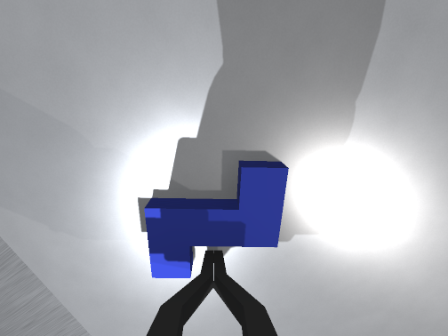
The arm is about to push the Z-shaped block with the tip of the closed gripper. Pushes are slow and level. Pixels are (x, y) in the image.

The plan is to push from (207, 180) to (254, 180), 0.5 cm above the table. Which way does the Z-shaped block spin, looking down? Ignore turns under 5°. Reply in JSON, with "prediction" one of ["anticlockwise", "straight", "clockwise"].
{"prediction": "clockwise"}
